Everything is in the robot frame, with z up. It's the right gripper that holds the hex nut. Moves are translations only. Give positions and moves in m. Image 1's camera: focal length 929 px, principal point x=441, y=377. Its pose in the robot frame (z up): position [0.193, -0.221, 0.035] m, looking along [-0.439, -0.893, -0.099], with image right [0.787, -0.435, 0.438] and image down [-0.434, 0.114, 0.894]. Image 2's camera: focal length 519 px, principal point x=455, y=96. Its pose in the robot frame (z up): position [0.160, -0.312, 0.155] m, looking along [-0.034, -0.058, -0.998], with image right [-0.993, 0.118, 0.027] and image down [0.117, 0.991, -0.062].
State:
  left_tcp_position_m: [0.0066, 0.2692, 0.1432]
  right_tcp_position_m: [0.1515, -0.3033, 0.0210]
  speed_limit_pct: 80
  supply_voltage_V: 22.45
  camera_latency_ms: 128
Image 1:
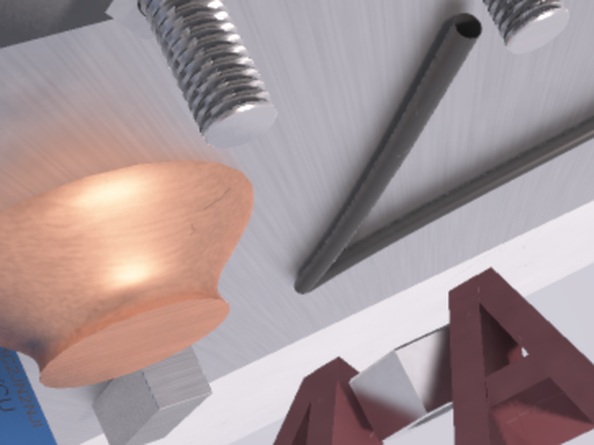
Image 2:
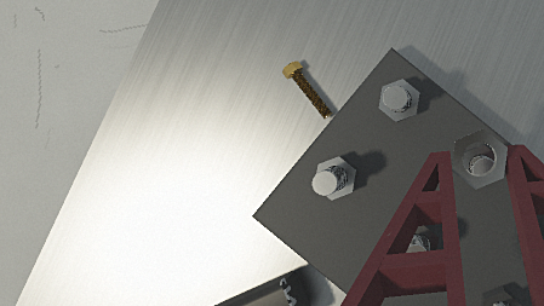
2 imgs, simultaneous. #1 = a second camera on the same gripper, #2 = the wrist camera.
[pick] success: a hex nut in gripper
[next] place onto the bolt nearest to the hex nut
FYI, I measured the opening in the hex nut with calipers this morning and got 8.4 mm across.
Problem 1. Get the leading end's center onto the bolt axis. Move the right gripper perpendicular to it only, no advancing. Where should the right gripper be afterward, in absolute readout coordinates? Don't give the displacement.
[0.1482, -0.2975, 0.0210]
